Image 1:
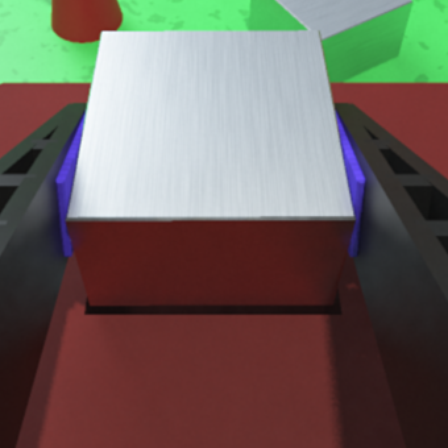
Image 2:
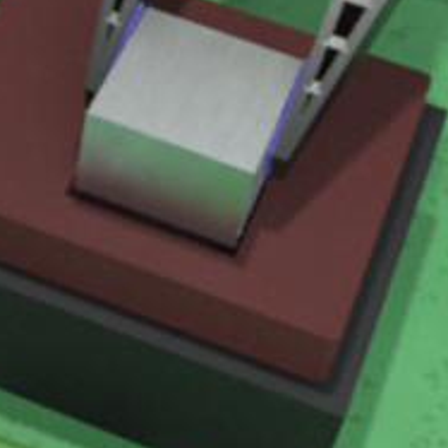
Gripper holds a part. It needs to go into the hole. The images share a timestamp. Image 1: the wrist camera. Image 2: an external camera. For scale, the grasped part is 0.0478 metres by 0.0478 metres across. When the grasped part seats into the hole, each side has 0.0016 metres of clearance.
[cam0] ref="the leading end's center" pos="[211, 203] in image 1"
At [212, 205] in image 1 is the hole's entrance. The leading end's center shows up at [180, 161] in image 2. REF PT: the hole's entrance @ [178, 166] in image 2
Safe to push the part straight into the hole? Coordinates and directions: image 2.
Yes. It's lined up and straight, so slide it straight in.
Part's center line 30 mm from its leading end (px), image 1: [210, 113]
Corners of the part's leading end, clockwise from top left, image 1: [116, 123], [306, 122], [332, 305], [90, 306]
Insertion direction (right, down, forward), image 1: [0.00, 0.73, 0.69]
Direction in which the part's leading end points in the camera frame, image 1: [0.01, 0.73, 0.69]
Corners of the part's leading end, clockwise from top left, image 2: [131, 82], [282, 136], [233, 248], [73, 188]
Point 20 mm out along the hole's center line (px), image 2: [189, 117]
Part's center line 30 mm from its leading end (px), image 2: [198, 87]
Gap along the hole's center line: 2 mm
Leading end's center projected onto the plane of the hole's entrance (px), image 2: [179, 165]
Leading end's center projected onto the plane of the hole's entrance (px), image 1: [211, 207]
